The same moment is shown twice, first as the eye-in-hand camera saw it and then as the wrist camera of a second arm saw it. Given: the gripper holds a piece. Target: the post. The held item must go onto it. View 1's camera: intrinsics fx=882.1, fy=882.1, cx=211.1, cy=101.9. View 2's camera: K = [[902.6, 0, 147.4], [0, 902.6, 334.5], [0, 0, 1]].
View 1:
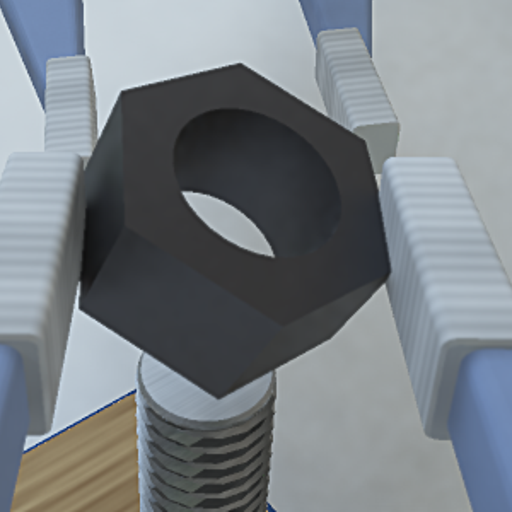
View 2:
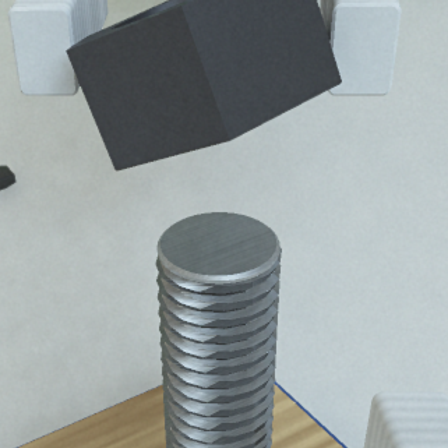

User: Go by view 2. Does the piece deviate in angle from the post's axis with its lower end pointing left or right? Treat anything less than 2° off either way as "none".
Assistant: right

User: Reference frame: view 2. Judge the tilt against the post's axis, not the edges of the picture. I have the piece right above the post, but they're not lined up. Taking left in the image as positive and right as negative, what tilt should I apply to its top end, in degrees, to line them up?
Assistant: -20.0°

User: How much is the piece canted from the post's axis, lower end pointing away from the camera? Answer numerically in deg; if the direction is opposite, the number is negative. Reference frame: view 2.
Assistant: -15.4

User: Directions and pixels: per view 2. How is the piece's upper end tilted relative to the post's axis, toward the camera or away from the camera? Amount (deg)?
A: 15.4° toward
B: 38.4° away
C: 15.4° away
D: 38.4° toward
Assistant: C

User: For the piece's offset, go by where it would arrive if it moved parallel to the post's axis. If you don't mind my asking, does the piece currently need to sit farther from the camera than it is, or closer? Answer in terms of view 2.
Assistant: closer
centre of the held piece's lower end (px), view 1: (203, 259)
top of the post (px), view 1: (206, 367)
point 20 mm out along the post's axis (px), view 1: (208, 275)
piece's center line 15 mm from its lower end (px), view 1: (243, 201)
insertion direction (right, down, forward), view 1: [-0.02, 0.86, 0.51]
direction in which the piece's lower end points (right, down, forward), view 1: [-0.37, 0.65, 0.66]
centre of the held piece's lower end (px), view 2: (223, 117)
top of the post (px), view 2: (218, 242)
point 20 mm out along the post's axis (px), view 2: (218, 145)
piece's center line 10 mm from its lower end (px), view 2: (203, 60)
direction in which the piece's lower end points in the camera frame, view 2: [0.37, 0.86, 0.35]
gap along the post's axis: 25 mm
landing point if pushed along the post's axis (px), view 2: (223, 238)
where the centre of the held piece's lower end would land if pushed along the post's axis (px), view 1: (201, 373)
